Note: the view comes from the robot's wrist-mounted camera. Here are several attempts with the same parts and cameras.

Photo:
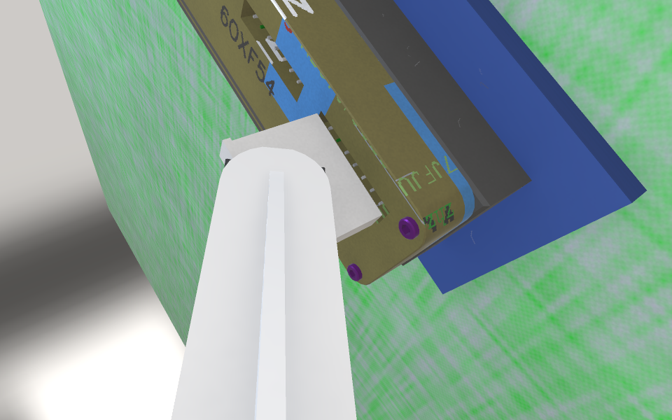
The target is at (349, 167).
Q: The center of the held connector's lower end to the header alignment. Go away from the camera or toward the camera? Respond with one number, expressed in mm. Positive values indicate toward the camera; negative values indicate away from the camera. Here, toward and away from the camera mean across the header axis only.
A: 0

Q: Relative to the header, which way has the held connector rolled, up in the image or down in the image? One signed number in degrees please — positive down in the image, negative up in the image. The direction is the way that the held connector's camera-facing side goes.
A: 0.3

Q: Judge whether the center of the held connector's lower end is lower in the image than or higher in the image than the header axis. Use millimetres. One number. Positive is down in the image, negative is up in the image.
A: 0
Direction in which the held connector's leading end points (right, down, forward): [0.80, -0.37, 0.48]

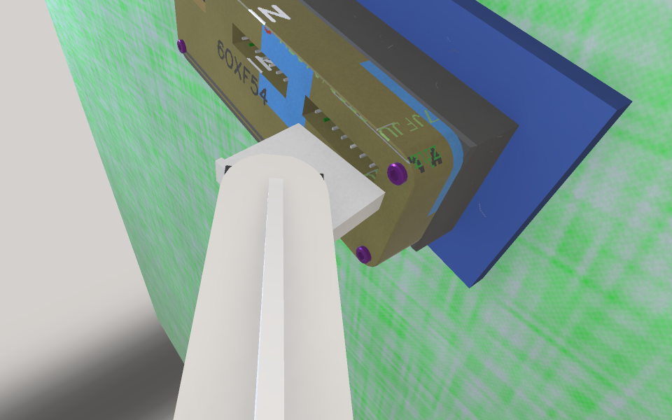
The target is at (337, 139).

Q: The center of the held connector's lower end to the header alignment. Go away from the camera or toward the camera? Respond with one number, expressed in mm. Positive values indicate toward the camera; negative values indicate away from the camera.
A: -3

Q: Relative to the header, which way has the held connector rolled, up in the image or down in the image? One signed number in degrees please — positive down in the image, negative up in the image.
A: -0.6

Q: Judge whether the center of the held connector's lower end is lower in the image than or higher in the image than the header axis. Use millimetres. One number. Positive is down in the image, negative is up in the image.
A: 6
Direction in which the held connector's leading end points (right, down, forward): [0.69, -0.47, 0.54]

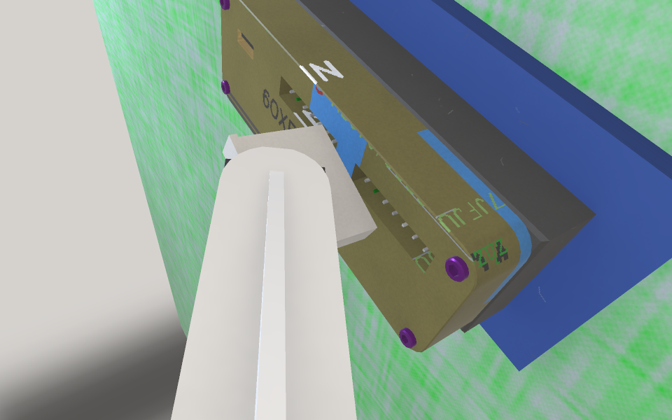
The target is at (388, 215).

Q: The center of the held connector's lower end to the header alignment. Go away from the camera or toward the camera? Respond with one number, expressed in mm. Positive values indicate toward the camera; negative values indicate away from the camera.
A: 9

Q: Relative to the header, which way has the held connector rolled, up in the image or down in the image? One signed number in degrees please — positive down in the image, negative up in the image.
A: 15.7

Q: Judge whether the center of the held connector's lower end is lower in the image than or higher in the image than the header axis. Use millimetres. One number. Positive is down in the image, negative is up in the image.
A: -13
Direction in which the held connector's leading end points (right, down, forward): [0.80, -0.23, 0.56]

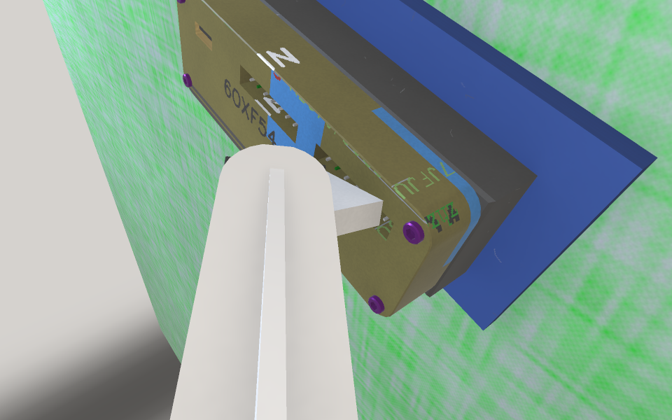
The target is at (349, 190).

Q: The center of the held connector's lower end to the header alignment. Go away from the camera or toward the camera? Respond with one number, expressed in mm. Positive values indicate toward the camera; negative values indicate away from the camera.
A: 2

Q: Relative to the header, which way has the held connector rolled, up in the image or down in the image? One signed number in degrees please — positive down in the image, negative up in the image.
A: -23.3

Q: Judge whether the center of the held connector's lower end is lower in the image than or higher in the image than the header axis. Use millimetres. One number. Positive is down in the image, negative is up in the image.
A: -1
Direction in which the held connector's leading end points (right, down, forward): [0.79, -0.17, 0.59]

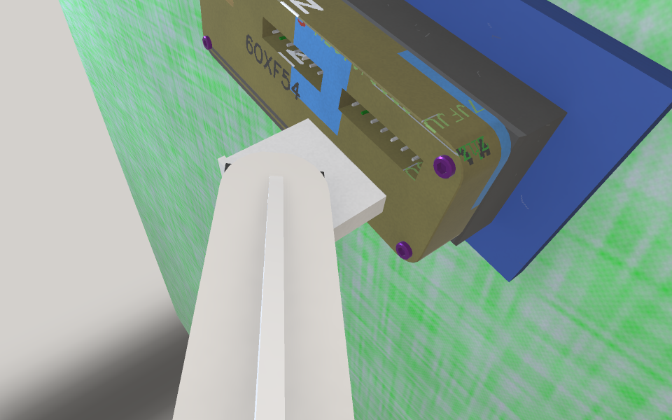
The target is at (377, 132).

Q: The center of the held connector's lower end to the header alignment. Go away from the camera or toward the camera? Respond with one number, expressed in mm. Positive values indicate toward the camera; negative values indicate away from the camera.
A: 2

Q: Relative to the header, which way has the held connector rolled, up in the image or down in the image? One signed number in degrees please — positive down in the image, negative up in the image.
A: 0.0

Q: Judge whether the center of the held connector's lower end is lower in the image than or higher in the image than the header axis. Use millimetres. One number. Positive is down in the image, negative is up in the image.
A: 4
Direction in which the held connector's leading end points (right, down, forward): [0.80, -0.48, 0.38]

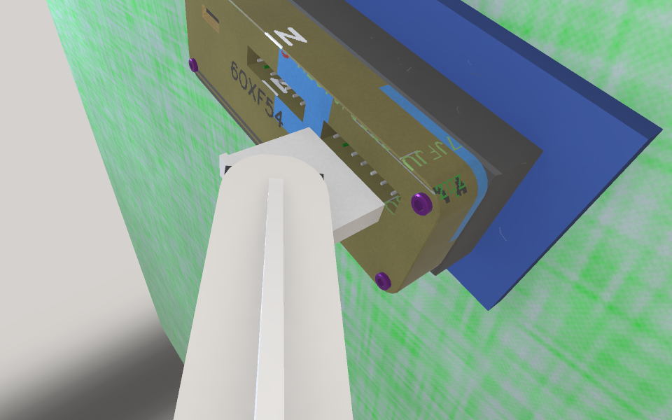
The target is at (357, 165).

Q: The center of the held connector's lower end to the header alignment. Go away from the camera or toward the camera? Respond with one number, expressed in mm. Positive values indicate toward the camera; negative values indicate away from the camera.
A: 0

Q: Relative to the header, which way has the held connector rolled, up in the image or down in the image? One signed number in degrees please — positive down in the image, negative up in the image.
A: 0.0

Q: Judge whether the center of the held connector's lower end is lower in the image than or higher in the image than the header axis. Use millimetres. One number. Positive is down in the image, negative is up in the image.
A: 0
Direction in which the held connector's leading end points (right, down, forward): [0.78, -0.38, 0.50]

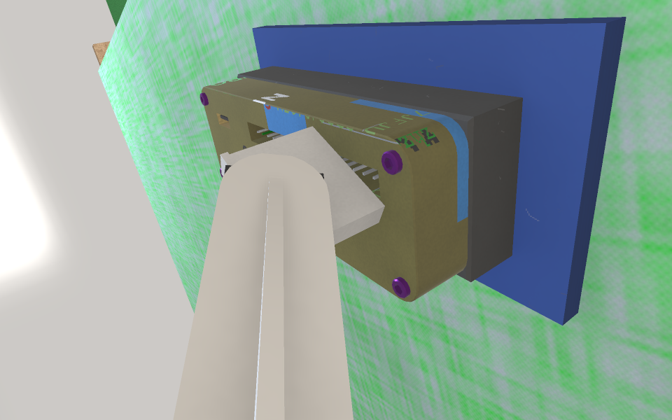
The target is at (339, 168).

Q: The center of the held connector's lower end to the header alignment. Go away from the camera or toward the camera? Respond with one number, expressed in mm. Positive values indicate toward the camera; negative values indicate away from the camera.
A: -3

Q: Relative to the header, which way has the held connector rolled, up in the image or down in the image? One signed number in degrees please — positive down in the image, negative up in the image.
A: 28.1

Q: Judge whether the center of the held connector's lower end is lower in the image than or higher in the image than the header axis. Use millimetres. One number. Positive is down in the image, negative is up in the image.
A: 1
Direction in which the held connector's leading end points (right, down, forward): [0.81, -0.37, 0.45]

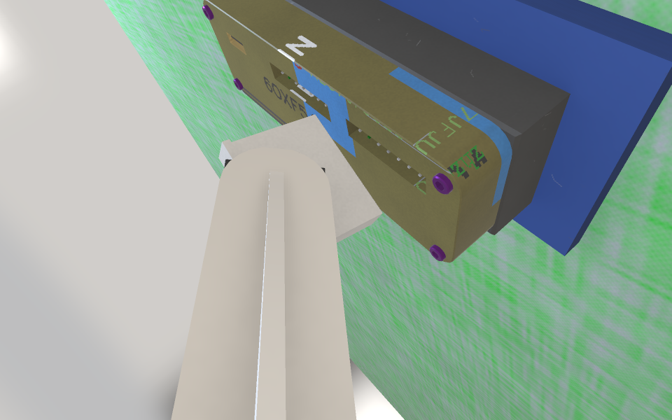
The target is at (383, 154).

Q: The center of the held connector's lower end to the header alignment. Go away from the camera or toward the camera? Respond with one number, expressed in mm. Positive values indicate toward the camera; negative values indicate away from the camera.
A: -6

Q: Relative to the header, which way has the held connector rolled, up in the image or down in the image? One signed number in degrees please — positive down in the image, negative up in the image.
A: 22.4

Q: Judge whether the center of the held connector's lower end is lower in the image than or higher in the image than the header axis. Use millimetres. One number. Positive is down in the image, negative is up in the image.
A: -4
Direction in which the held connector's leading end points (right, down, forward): [0.78, -0.38, 0.50]
